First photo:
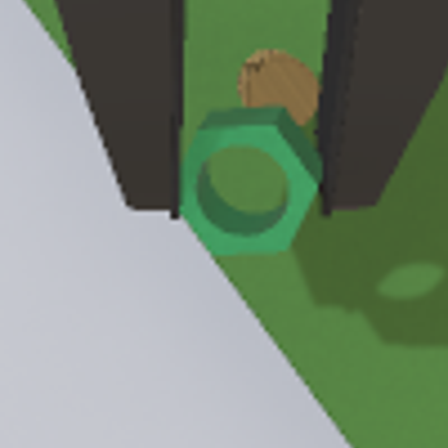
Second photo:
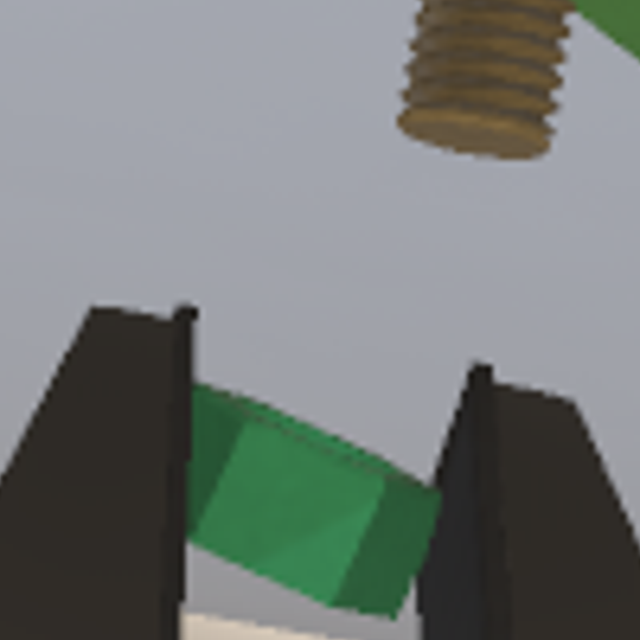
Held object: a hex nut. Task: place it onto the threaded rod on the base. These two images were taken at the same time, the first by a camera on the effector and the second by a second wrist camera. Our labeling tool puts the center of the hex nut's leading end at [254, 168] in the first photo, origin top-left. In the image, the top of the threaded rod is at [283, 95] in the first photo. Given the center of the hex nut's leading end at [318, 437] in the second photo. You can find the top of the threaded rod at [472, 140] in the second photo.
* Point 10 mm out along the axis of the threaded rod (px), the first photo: [294, 104]
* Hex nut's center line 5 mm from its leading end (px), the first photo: [242, 190]
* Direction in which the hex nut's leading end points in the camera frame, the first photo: [0.22, -0.46, 0.86]
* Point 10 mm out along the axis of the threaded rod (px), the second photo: [427, 406]
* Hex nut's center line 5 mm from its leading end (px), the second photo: [262, 557]
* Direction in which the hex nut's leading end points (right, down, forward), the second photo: [0.41, -0.91, -0.05]
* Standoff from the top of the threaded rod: 11.3 mm
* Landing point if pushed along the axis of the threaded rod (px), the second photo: [369, 144]
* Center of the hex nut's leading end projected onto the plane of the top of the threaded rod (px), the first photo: [245, 153]
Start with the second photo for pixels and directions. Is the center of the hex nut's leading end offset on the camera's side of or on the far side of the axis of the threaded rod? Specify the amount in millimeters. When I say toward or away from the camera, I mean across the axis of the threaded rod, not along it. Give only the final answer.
Far side, 4.0 mm
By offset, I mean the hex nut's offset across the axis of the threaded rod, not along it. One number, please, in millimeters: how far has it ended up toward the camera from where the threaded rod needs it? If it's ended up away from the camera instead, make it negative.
-4.0 mm
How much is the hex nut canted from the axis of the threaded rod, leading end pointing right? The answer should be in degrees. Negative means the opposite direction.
+15
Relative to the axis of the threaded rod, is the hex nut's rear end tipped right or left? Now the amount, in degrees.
Left, 15°
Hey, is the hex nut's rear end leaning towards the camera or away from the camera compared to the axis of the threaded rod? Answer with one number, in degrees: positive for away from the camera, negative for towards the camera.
+10
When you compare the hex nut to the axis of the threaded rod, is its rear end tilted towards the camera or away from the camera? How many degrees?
Away, 10°
